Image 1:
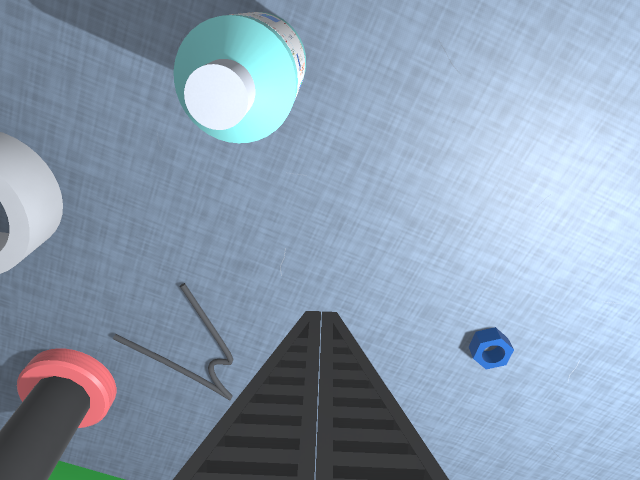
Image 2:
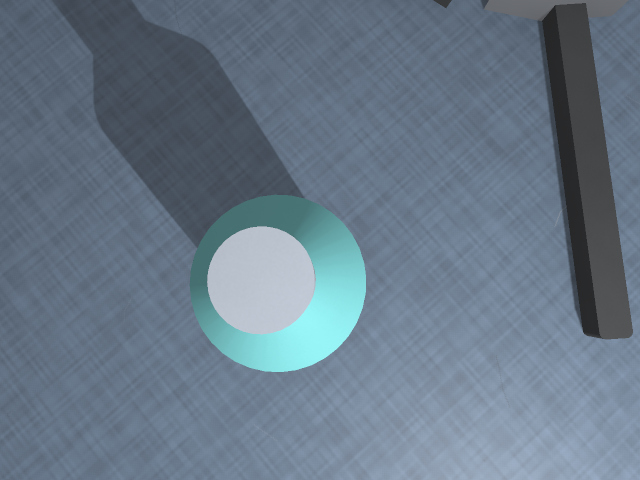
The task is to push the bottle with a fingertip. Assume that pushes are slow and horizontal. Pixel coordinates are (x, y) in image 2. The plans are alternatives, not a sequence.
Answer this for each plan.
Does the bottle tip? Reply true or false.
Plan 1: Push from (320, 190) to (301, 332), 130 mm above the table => true
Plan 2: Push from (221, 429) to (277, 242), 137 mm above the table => true
